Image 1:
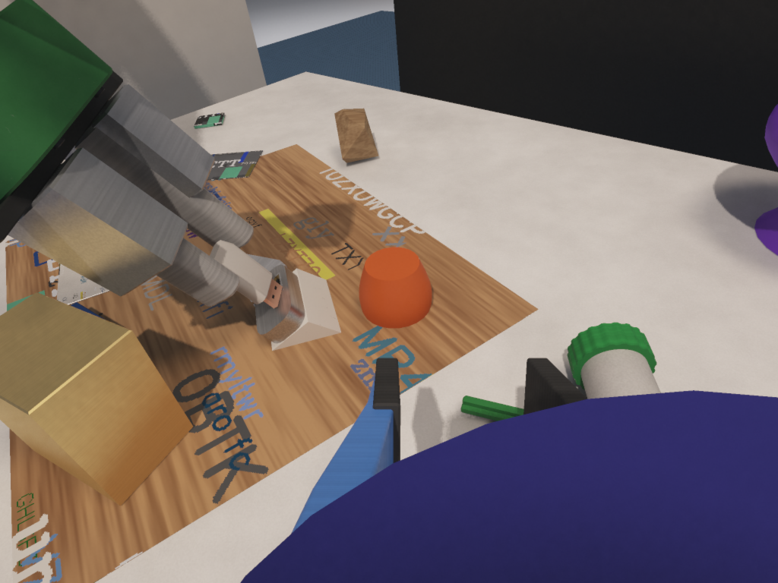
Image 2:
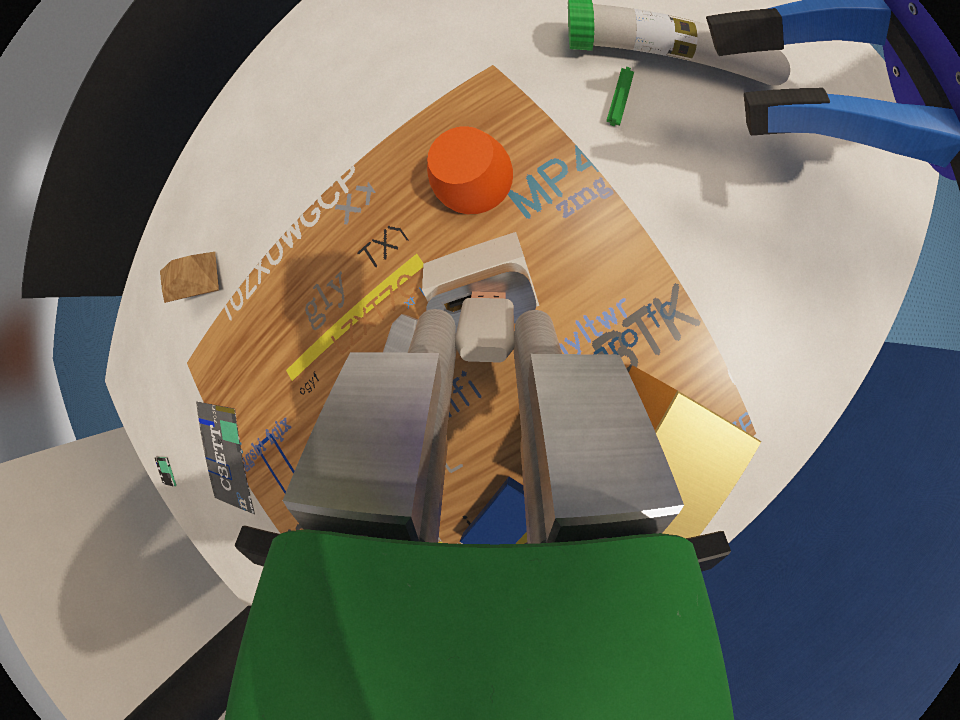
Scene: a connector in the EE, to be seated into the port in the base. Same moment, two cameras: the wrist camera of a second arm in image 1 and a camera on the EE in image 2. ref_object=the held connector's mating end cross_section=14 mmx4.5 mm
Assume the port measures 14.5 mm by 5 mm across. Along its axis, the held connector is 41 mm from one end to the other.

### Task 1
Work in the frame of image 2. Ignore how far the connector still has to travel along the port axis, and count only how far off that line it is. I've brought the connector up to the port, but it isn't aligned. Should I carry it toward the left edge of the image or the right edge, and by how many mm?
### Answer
The left edge, 11.4 mm
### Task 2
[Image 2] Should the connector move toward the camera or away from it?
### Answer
away
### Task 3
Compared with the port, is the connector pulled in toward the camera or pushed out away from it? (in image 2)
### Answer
Pulled in
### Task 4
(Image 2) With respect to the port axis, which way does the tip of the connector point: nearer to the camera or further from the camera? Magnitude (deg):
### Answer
Nearer, 1°
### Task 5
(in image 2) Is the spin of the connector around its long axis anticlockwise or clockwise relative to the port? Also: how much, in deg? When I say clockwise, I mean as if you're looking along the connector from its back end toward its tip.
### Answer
Clockwise, 20°
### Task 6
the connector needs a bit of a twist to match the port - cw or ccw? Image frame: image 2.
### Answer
ccw
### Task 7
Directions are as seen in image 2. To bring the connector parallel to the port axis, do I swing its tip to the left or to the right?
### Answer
Left
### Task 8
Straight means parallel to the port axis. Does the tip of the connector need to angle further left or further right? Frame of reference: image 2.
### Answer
Further left
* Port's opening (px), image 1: (276, 284)
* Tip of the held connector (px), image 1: (277, 298)
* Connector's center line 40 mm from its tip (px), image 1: (216, 253)
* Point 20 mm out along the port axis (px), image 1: (248, 264)
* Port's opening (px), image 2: (461, 303)
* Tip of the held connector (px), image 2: (488, 296)
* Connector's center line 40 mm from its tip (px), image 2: (483, 352)
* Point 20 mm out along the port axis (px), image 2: (458, 327)
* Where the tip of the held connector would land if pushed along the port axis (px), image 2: (488, 295)
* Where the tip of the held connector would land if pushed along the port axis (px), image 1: (278, 298)
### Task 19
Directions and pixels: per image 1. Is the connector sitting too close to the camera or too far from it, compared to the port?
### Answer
Too close
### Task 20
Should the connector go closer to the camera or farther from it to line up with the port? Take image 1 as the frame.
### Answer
Farther
